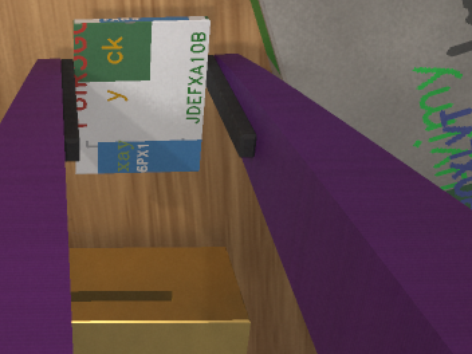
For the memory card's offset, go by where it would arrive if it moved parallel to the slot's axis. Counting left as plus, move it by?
3.8 mm

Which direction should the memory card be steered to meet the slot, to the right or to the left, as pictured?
It should be steered to the left.

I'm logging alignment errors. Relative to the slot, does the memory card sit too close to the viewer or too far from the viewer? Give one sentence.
It sits too far from the viewer.

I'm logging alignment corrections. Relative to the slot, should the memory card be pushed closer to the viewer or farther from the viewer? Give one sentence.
It should be pushed closer to the viewer.
